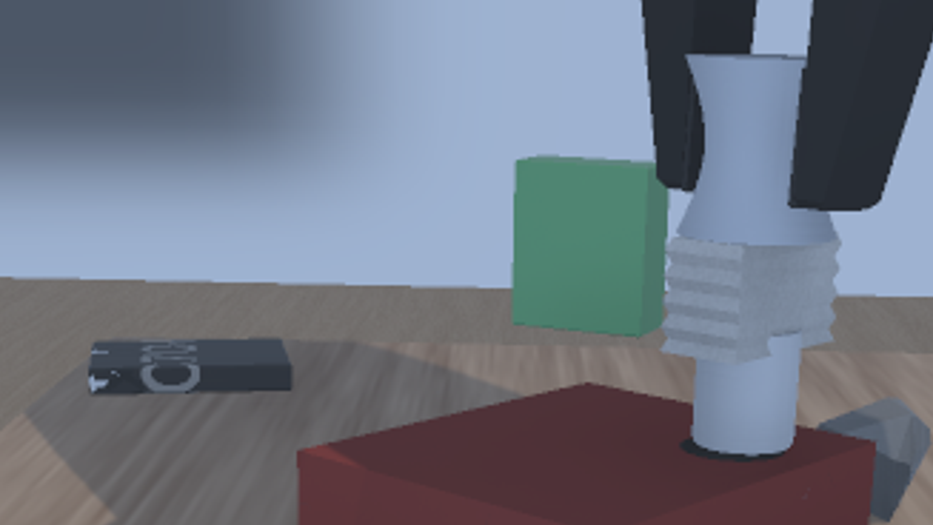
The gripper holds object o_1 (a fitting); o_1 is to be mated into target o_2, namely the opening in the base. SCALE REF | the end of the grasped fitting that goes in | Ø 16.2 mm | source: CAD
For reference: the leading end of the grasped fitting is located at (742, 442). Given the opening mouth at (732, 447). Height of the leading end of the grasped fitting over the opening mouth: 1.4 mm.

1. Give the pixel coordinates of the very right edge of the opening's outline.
(785, 450)

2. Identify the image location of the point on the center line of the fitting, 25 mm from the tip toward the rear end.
(752, 285)

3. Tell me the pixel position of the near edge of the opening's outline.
(731, 461)

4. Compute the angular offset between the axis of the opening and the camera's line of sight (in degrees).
75.6

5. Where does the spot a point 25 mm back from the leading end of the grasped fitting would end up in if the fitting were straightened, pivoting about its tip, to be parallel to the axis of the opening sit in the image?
(752, 285)

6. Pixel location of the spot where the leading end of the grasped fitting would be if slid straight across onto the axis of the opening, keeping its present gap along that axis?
(733, 439)
